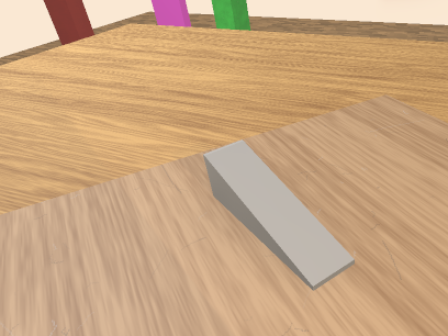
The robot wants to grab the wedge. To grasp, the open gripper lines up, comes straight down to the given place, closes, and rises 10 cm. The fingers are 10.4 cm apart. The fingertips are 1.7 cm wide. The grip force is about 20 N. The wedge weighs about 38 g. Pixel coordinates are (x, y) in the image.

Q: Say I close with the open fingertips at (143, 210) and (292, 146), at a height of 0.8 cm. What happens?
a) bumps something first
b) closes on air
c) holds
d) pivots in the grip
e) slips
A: c
